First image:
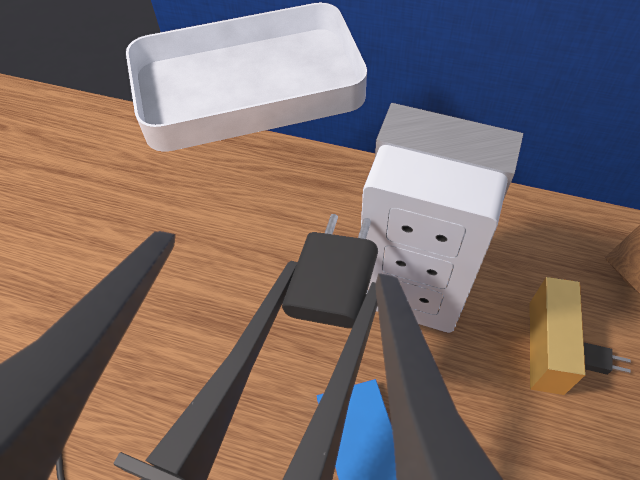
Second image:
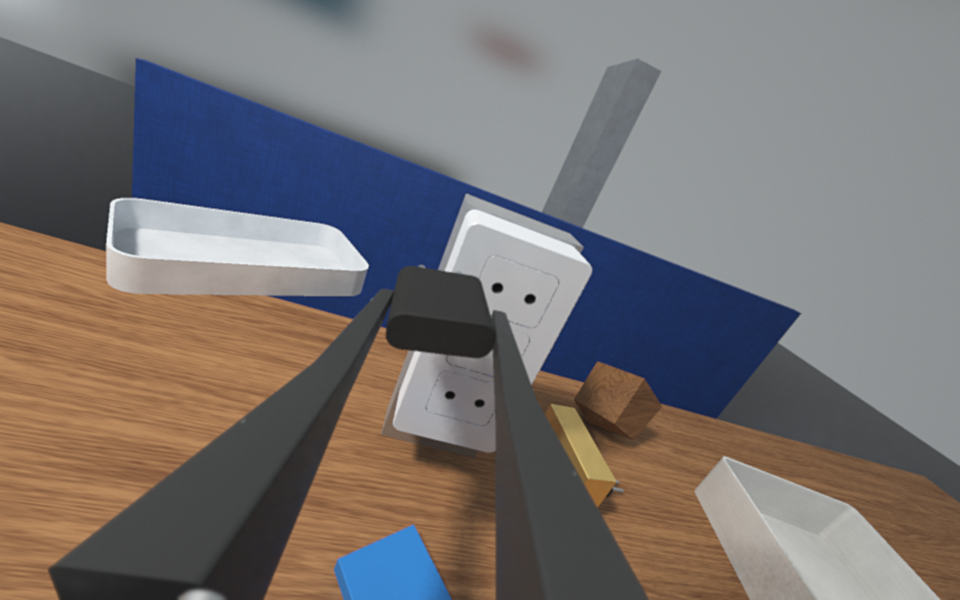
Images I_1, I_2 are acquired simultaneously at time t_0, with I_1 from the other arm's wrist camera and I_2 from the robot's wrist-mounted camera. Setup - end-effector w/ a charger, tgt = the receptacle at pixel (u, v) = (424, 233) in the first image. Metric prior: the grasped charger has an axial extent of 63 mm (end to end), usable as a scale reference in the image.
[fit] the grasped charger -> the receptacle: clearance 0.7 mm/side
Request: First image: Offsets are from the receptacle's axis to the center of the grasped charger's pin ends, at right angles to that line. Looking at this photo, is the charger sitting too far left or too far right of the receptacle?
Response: It's sitting too far left.
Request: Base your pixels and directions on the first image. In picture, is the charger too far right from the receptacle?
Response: No
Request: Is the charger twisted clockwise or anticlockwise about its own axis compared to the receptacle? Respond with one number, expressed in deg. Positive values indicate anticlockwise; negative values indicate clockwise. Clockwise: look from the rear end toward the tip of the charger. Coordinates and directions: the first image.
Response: +9.2
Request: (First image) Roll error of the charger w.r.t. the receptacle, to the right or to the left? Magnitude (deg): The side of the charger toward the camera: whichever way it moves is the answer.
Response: Left, 9.2 deg
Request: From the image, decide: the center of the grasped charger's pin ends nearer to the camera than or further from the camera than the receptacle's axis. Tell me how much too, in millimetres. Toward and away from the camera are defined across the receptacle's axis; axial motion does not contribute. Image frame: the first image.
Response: Further, 5.7 mm
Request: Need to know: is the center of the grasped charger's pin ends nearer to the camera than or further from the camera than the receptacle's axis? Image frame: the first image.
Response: Further
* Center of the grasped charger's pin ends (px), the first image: (350, 217)
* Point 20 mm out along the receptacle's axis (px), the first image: (414, 264)
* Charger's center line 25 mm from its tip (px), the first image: (338, 254)
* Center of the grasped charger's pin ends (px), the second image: (439, 271)
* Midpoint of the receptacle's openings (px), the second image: (513, 293)
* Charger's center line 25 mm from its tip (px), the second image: (440, 292)
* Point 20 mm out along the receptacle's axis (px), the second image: (519, 310)
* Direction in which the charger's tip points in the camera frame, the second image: [-0.10, -0.43, 0.90]
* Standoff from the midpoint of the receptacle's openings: 1.9 mm
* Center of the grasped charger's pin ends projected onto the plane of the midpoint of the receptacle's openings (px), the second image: (439, 270)
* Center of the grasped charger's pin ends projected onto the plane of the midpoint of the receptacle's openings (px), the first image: (351, 215)
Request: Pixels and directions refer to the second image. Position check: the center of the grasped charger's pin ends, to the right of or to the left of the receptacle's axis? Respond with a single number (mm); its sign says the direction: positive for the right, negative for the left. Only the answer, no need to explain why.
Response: -36.7
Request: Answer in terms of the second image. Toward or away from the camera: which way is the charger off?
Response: Toward the camera
